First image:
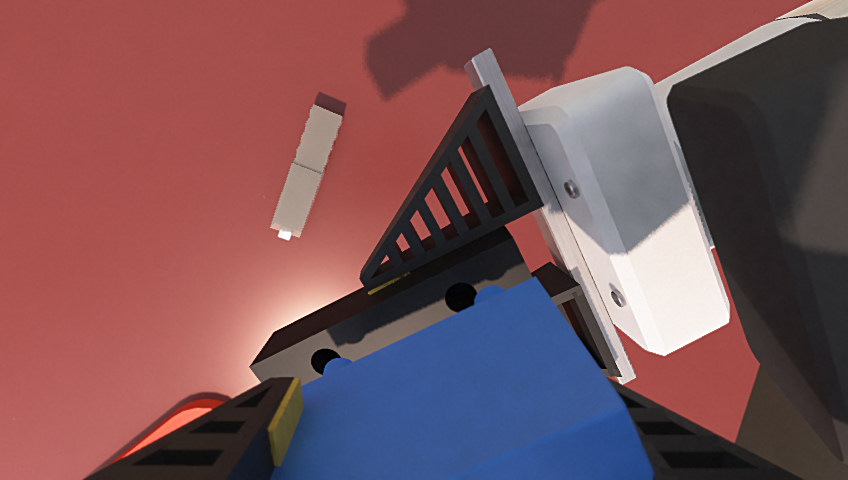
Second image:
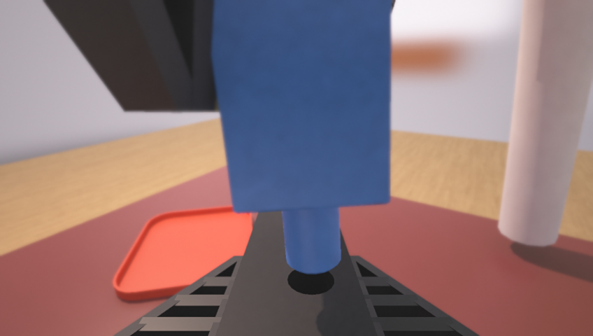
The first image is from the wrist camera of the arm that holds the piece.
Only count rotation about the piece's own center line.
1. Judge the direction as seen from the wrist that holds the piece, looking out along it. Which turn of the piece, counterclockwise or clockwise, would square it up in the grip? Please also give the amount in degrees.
26° clockwise
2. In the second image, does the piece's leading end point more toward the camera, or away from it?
Away
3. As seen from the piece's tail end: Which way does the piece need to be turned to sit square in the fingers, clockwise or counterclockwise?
Clockwise
